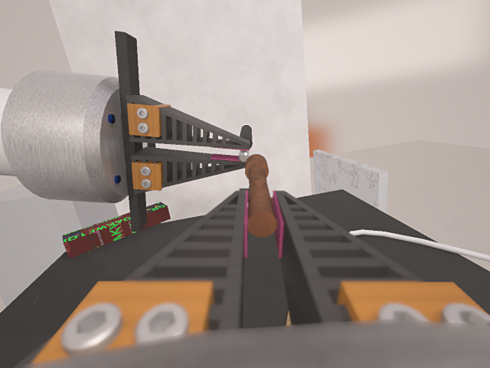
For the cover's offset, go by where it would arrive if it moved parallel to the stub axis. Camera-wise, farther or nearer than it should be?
Farther

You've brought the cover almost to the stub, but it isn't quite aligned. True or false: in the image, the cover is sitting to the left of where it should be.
False

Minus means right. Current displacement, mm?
-7.5 mm
